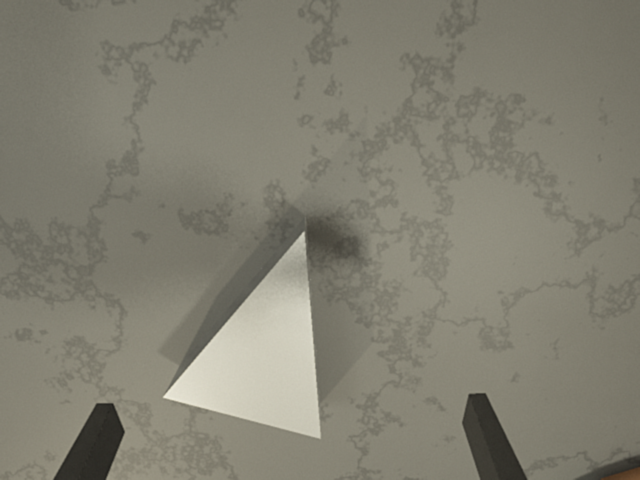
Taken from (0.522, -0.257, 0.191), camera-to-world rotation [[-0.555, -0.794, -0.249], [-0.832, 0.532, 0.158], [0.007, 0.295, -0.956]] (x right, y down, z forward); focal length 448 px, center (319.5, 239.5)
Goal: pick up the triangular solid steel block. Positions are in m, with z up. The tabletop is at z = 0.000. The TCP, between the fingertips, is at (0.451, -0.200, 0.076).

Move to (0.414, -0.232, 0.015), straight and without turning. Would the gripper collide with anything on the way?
Yes.

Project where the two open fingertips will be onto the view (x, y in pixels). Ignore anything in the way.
(288, 348) and (524, 342)

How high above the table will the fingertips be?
0.015 m
